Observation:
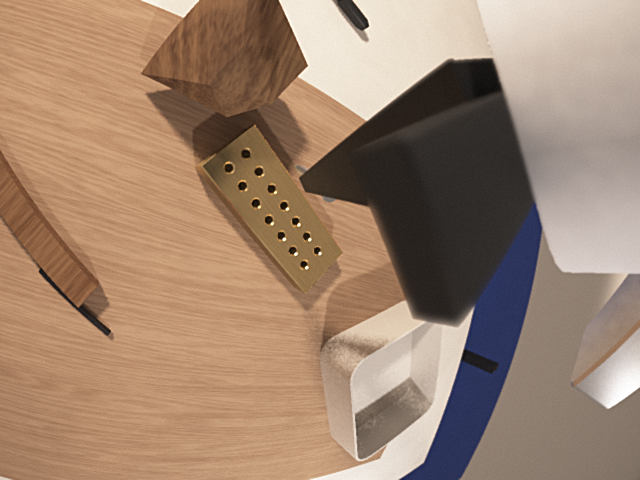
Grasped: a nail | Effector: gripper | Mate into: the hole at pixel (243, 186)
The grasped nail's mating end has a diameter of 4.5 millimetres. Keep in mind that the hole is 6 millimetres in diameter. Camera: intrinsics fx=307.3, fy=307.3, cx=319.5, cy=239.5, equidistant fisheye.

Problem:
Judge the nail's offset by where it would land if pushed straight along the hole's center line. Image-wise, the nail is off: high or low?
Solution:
High

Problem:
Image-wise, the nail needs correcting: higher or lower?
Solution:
Lower

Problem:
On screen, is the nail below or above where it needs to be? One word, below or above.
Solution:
above

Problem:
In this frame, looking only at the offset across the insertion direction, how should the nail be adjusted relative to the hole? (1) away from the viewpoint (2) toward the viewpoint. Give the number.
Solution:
2

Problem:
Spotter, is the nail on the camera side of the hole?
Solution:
No

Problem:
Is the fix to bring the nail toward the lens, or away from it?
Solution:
Toward the lens, 7.9 mm.

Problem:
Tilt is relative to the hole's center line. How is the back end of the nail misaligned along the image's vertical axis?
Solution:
Tilted down
